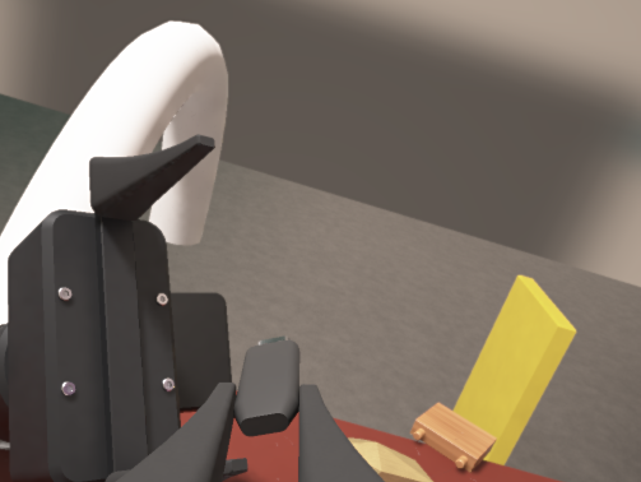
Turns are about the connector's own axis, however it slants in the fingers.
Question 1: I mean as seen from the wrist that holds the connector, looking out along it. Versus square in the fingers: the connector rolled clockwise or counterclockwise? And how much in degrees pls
Counterclockwise, 12°

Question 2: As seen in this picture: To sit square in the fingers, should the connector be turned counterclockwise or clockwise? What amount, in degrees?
Clockwise, 12°
